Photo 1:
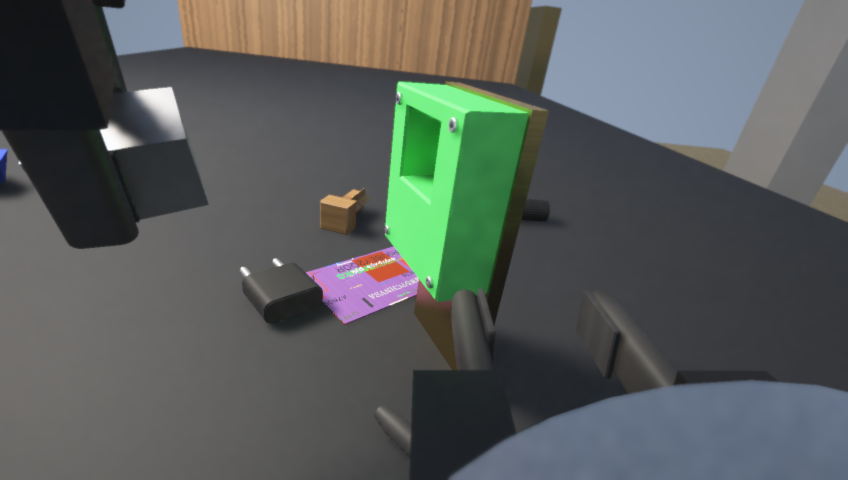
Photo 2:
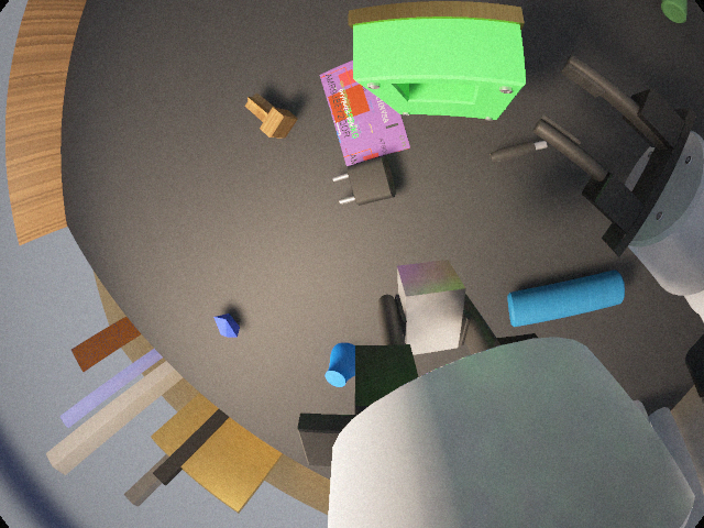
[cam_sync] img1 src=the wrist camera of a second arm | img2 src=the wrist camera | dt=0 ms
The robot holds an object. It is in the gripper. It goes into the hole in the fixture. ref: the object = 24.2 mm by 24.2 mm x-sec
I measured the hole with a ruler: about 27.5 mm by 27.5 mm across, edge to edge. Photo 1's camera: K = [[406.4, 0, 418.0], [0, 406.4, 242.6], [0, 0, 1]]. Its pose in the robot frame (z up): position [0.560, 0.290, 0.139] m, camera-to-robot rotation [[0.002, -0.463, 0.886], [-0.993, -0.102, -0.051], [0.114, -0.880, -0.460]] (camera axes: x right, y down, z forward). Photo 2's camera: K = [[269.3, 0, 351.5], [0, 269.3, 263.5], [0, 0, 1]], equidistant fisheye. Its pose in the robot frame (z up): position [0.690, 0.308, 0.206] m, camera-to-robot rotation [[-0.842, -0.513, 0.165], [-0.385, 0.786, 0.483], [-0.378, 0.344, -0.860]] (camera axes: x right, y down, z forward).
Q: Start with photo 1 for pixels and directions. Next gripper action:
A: Swing the object's tail end 10° toward the top of the picture and 2° further from the camera, pivoting on its leading end. Turn it 22° anticlockwise, as seen from its tail end. Shift the object 2.0 mm toward the bottom of the picture. Then guide it straight in.
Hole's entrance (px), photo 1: [417, 152]
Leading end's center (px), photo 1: [190, 147]
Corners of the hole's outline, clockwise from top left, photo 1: [407, 106], [439, 123], [429, 201], [400, 176]
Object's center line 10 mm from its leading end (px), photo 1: [151, 154]
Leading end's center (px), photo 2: [429, 276]
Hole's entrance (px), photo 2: [438, 94]
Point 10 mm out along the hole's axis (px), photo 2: [438, 118]
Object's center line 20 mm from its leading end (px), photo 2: [428, 313]
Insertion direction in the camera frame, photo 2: [0.00, -0.93, -0.37]
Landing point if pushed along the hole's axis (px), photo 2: [439, 92]
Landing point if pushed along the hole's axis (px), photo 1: [419, 147]
